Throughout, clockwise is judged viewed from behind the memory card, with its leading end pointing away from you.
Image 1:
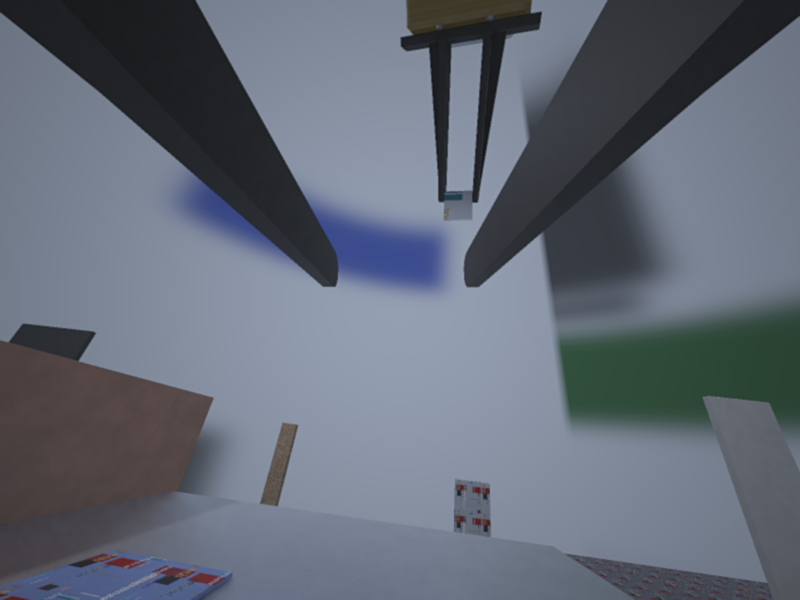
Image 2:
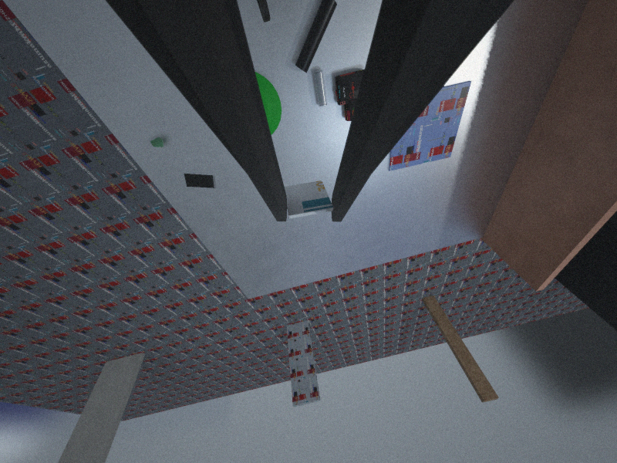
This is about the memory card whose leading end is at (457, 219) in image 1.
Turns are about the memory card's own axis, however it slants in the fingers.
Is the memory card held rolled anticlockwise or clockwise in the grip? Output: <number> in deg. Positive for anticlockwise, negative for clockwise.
6
